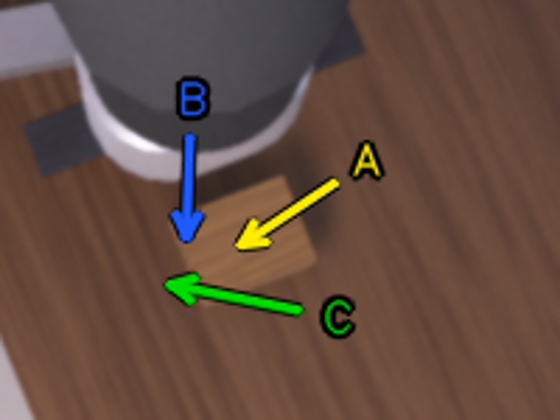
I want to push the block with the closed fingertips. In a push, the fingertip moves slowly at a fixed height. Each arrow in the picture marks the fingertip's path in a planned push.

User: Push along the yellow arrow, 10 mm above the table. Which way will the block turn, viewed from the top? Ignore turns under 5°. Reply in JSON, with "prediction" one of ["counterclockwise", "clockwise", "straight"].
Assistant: {"prediction": "straight"}
